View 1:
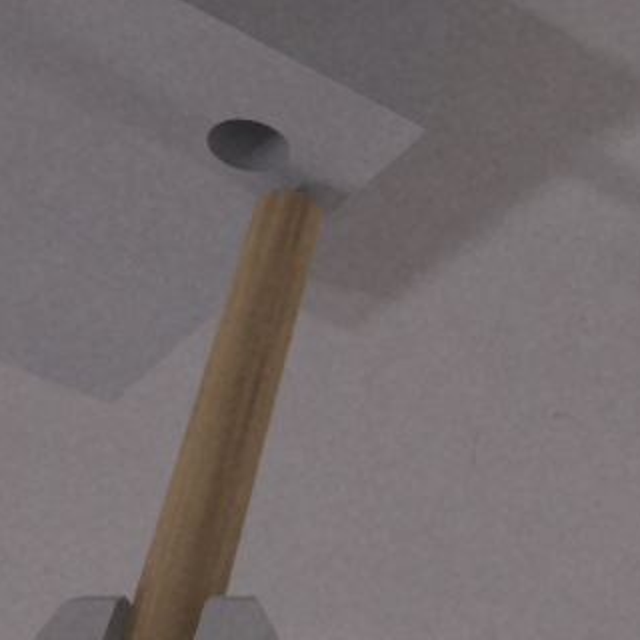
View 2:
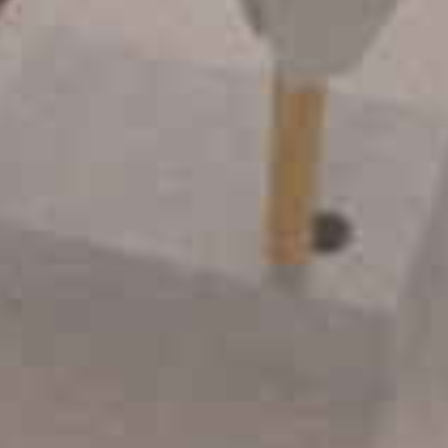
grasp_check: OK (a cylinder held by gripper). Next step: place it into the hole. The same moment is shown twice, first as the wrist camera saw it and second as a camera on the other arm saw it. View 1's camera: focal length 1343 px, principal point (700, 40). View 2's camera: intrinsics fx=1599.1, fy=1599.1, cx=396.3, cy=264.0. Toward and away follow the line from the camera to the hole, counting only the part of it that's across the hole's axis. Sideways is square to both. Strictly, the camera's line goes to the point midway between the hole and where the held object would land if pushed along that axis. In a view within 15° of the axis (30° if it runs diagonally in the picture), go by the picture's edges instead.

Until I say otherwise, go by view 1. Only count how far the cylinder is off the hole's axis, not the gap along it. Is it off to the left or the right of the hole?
right

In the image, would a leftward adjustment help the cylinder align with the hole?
Yes

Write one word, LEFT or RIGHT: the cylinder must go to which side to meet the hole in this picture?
LEFT

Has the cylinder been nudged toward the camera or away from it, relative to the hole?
Away from it

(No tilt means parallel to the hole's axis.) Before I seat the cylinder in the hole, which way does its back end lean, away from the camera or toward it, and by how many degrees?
Toward the camera, by 4 degrees.

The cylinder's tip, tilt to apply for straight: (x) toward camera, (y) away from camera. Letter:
x
